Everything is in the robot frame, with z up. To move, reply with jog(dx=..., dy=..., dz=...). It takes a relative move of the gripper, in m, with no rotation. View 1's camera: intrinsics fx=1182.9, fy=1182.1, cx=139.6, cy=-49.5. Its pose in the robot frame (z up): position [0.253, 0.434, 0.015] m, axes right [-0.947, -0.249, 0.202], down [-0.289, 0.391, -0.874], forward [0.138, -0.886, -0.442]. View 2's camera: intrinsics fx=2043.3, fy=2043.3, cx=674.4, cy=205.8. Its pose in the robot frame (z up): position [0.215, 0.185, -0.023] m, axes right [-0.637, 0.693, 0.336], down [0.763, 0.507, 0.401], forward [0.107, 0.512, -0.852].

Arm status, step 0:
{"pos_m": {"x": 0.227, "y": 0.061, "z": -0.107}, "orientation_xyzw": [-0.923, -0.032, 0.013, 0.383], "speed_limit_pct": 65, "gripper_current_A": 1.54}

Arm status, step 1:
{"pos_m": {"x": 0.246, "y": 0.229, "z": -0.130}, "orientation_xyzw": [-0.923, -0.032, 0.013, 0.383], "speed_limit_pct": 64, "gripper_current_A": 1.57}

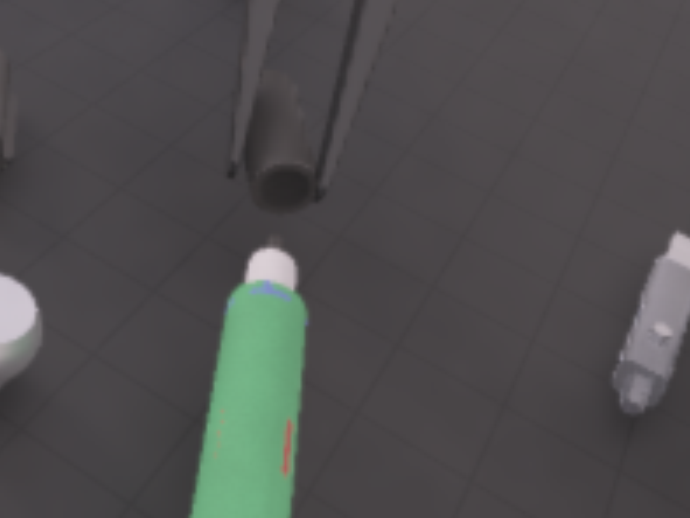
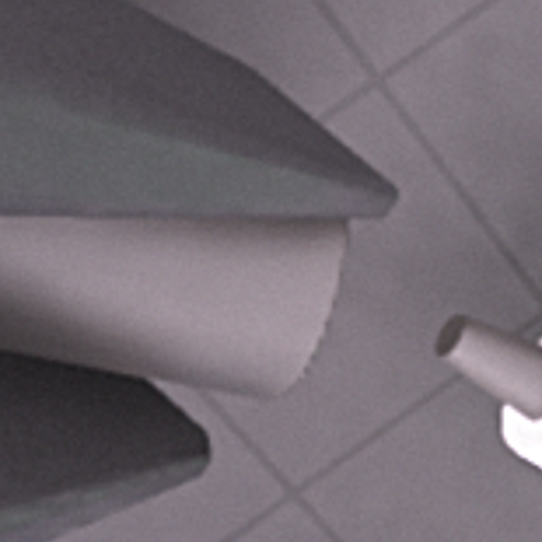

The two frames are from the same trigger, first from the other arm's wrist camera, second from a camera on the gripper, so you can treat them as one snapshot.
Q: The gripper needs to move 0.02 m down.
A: jog(dx=0.000, dy=0.000, dz=-0.020)
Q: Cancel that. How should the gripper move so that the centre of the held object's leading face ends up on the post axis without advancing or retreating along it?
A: jog(dx=0.000, dy=0.000, dz=-0.004)
